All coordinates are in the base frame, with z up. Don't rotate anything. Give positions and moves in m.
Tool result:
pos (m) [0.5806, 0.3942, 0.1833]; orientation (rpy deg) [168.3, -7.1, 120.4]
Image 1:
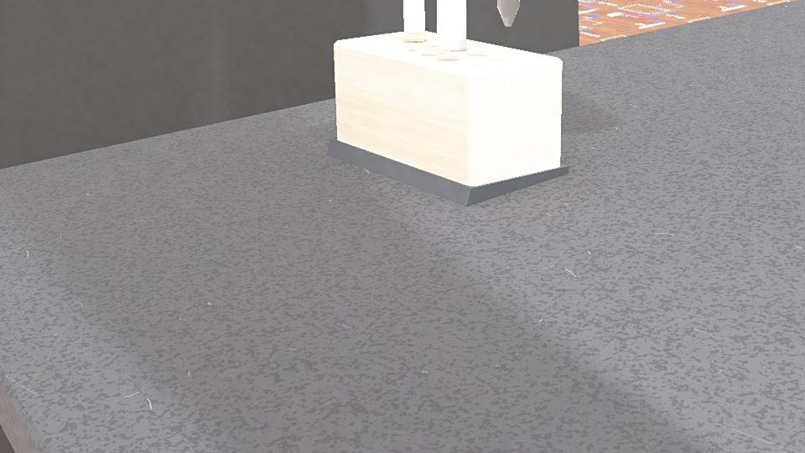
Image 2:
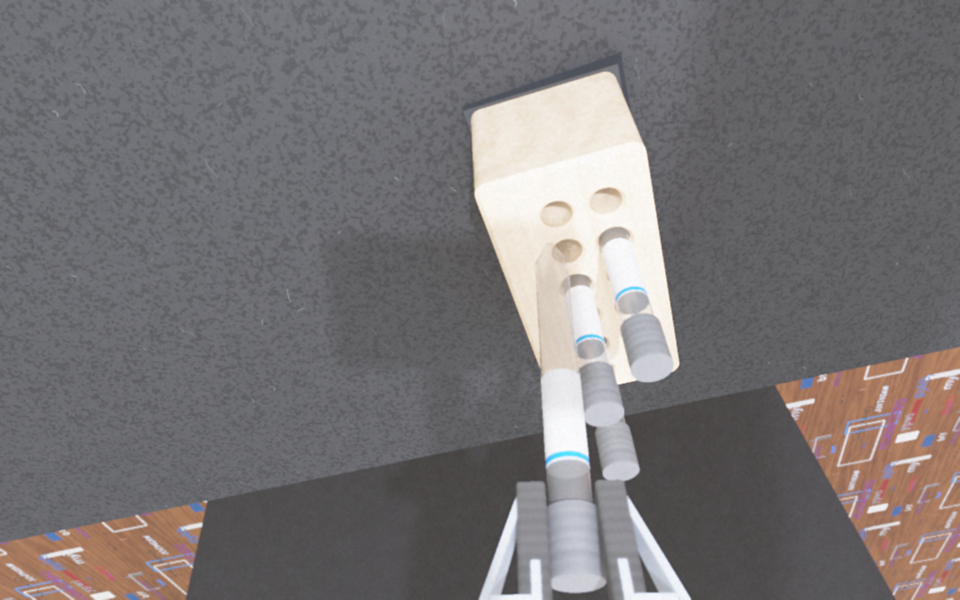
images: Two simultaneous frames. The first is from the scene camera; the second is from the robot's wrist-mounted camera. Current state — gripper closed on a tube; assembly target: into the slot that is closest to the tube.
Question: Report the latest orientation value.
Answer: [168.3, -7.1, 120.4]

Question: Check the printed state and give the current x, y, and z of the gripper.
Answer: [0.5806, 0.3942, 0.1833]
